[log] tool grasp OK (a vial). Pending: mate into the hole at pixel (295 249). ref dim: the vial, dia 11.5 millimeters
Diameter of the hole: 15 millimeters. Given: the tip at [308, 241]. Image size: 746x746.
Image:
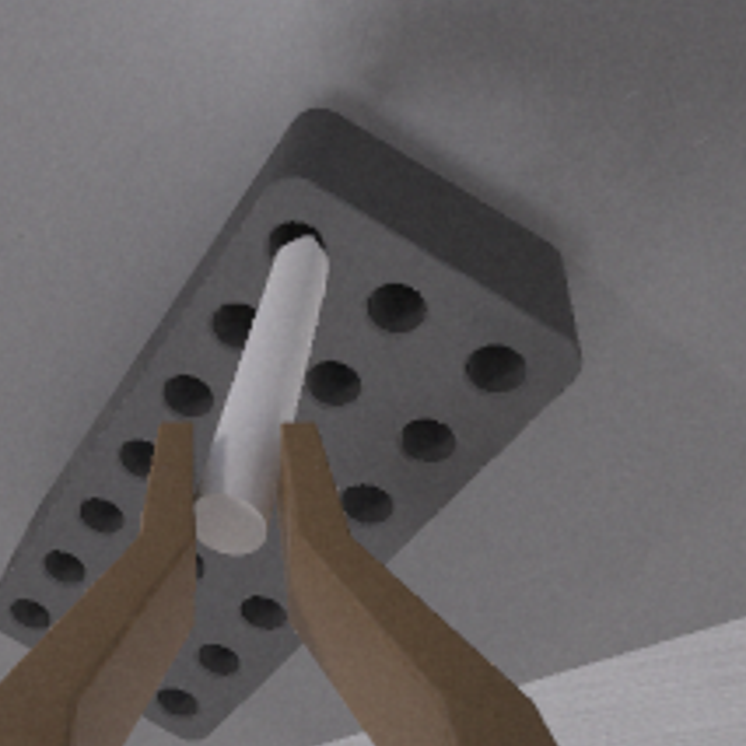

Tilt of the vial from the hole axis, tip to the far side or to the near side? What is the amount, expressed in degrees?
0 degrees
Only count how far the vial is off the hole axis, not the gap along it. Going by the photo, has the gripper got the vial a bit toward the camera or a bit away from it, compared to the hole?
A bit toward the camera, 18.5 mm.
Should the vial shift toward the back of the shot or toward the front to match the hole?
Toward the back
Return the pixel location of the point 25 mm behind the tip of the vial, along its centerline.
[291, 301]
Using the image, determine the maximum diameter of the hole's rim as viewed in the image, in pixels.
59
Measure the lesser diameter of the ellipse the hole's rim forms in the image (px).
50
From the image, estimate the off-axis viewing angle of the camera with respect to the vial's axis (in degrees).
30
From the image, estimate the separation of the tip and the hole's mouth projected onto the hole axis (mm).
26.5
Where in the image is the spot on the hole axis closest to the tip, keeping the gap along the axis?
[278, 305]
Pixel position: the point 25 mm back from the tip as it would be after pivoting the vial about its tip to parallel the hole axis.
[291, 301]
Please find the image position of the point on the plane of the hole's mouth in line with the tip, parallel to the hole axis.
[323, 190]
